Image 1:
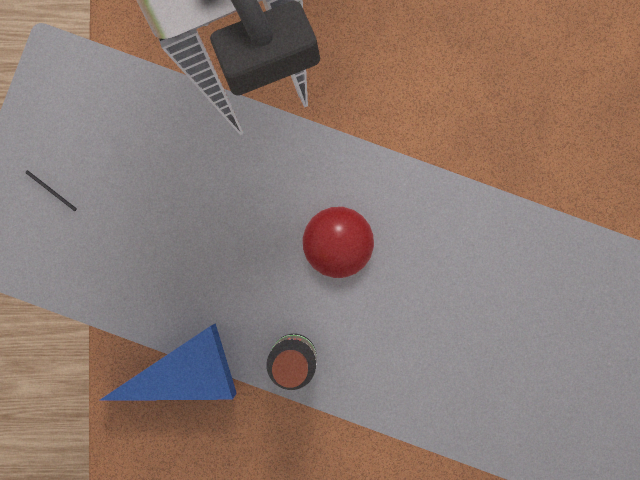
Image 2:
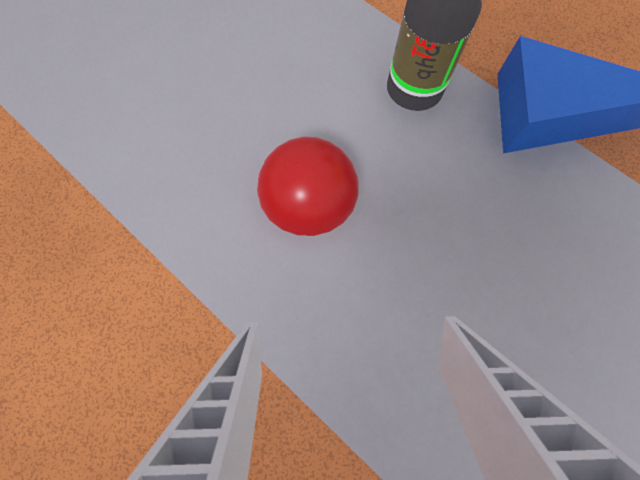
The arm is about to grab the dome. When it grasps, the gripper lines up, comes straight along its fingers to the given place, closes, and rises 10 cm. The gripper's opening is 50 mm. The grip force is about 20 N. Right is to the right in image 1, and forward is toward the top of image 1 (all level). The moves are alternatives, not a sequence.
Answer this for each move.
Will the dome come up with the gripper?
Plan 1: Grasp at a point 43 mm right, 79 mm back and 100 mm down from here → No
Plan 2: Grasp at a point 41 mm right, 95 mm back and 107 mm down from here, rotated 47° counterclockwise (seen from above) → No
